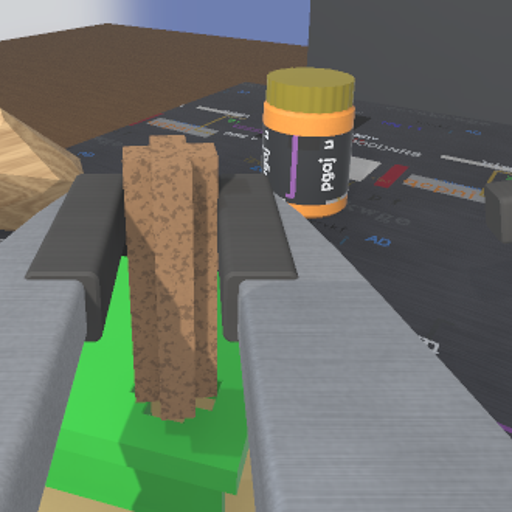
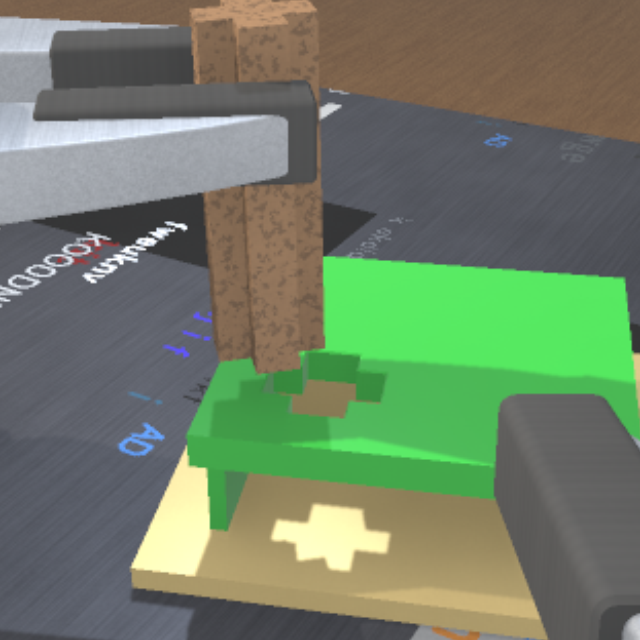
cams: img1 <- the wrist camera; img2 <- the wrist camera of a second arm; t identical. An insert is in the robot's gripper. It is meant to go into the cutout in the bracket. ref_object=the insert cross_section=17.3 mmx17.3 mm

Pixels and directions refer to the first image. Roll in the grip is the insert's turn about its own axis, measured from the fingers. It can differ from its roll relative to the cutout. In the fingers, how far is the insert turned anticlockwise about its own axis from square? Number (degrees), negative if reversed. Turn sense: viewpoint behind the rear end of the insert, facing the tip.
+6

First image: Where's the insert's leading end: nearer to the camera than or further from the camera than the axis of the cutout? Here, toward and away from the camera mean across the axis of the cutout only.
nearer

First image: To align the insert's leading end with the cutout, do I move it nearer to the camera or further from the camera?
further

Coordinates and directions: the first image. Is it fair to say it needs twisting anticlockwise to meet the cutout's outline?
No

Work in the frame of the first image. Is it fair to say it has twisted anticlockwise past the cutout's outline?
Yes

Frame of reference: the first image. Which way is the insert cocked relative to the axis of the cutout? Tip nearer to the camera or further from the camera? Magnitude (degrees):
further, 1°

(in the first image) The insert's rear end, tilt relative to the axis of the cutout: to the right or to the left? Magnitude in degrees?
0°
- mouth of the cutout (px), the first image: (176, 385)
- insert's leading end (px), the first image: (175, 387)
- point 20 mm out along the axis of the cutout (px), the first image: (175, 314)
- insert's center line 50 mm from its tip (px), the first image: (170, 178)
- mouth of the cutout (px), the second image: (324, 381)
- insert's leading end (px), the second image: (268, 344)
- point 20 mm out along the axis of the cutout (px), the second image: (325, 276)
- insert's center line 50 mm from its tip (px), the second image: (254, 47)
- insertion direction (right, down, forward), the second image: [0.02, 0.87, 0.48]
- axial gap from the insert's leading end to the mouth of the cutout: 8.1 mm
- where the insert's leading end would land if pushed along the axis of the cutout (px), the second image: (269, 385)
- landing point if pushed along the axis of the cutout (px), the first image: (176, 416)

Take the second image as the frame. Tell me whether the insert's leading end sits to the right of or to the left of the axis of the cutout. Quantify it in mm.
left, 9.3 mm

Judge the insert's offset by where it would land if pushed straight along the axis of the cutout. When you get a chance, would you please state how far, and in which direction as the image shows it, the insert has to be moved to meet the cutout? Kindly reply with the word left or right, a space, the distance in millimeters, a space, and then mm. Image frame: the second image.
right 9.3 mm
